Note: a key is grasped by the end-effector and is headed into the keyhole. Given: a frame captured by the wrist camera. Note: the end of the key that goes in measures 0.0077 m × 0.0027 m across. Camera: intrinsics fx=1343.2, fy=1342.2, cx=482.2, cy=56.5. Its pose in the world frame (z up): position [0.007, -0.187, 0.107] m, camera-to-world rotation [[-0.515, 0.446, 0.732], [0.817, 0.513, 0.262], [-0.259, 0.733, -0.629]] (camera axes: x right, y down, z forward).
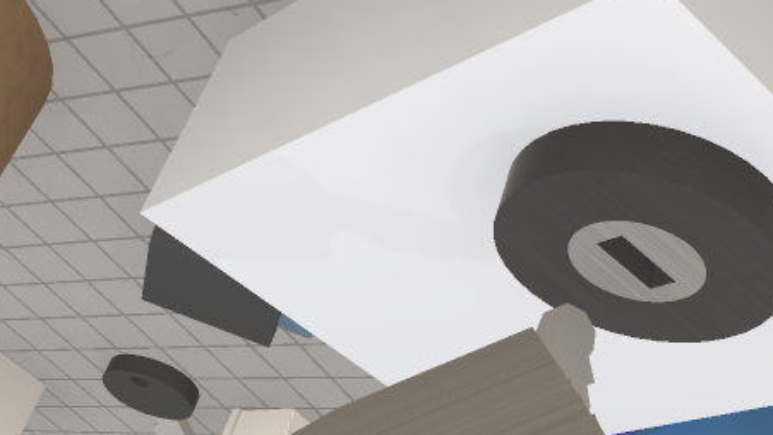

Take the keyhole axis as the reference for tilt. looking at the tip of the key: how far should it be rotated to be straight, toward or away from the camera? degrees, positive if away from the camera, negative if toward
-31°

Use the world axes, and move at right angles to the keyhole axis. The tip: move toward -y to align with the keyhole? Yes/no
Yes

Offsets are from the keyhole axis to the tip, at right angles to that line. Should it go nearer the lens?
Yes

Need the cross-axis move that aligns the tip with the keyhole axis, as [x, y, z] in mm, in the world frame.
[-9.6, -0.7, 0.0]

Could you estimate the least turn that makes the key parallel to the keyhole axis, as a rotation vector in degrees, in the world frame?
[-17, 25, 0]

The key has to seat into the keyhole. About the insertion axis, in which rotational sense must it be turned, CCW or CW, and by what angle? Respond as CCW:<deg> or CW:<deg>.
CCW:7

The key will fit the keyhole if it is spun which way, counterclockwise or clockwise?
counterclockwise

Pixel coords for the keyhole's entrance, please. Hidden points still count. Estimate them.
(636, 262)

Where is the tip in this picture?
(578, 326)

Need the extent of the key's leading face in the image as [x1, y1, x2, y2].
[562, 311, 595, 340]

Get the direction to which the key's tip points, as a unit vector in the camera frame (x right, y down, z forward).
[0.24, -0.29, 0.93]

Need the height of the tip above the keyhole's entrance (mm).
3.6 mm

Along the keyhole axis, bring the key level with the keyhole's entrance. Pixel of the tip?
(586, 296)

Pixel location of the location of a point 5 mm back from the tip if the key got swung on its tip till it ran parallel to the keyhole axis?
(568, 369)
